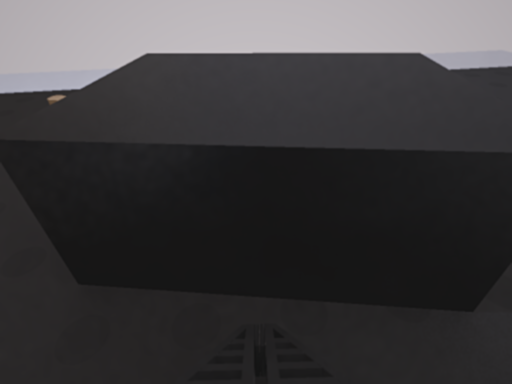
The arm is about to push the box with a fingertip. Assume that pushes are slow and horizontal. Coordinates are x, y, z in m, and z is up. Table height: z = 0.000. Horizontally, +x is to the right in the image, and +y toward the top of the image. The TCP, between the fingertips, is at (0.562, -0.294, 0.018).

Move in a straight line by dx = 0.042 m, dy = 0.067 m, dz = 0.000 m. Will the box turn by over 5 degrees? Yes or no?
Yes

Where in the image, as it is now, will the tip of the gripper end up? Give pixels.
(326, 226)

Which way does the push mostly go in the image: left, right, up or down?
up

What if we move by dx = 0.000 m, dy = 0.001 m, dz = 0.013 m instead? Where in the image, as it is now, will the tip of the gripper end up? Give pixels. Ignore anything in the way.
(259, 320)

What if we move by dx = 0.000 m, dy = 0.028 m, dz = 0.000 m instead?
(259, 281)

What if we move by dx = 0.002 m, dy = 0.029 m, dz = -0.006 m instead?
(263, 287)

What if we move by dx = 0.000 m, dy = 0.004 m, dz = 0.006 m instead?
(259, 321)
